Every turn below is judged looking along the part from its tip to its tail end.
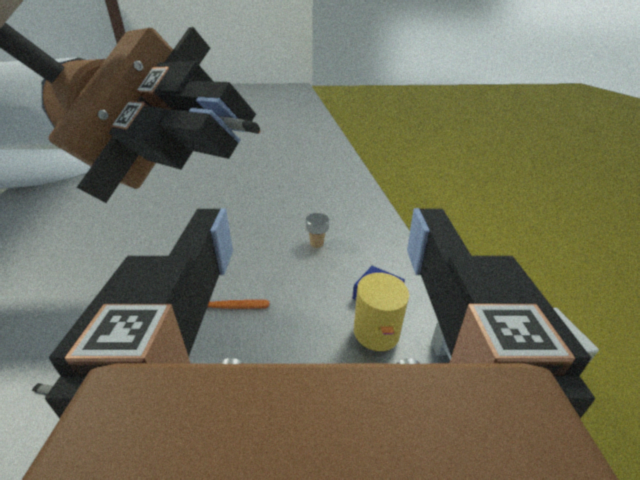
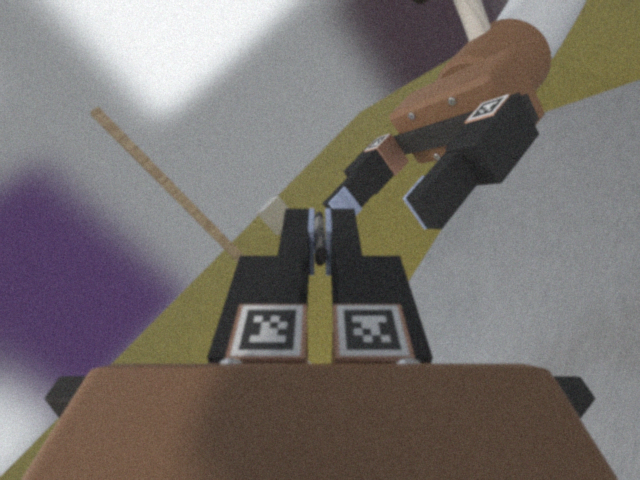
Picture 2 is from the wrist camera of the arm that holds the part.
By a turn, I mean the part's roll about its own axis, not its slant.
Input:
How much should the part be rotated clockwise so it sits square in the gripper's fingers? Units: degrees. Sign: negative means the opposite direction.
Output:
8
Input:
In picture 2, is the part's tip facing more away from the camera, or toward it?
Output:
away
